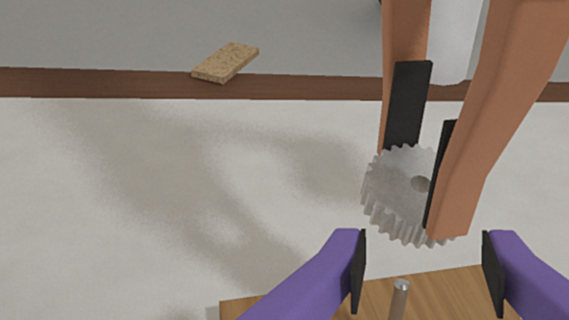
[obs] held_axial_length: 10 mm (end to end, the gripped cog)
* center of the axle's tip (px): (402, 282)
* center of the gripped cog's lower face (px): (414, 203)
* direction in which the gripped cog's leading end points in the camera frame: [-0.14, 0.68, 0.72]
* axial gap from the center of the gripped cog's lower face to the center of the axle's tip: 33 mm
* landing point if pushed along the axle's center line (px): (400, 275)
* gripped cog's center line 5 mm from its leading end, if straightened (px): (416, 191)

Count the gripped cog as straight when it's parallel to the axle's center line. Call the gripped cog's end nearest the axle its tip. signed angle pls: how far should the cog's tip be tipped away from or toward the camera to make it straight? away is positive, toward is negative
-11.3°

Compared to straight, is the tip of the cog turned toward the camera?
No

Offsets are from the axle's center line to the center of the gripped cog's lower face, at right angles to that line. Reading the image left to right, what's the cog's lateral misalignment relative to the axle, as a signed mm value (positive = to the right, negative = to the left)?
-1 mm

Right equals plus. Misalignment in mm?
-1 mm

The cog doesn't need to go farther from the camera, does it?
No, it doesn't.

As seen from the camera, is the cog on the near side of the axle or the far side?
far
